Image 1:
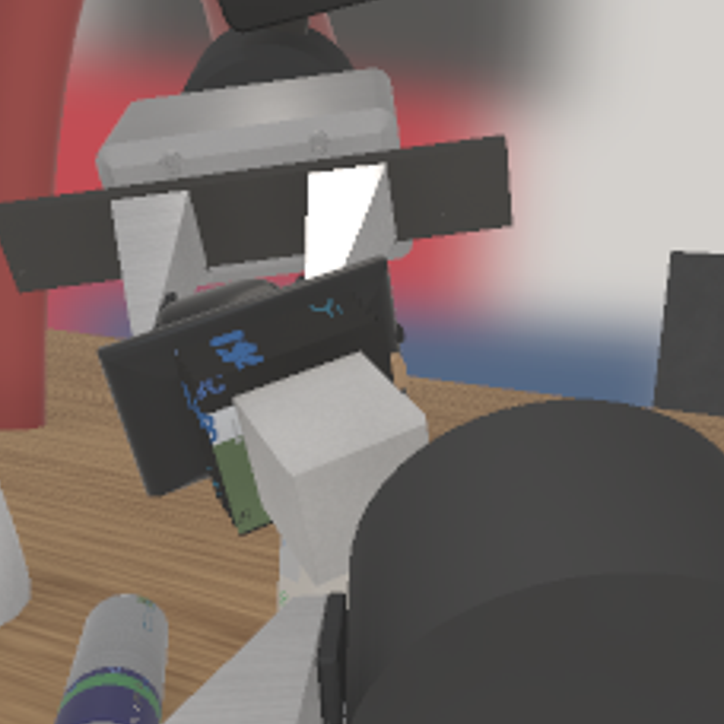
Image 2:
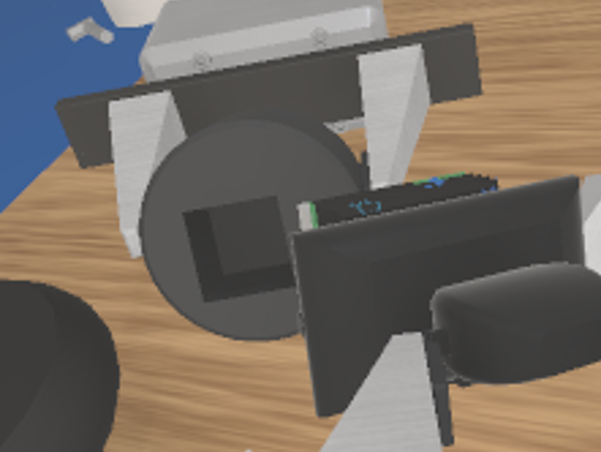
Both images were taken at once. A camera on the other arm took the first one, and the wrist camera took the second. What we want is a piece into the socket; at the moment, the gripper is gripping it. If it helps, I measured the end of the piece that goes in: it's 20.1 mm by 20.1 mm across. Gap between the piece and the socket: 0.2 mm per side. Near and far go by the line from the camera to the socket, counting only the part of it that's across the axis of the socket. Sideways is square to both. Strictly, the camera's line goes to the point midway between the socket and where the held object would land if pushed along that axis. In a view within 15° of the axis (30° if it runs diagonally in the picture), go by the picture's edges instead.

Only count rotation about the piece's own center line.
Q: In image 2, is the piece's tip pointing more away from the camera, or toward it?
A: away
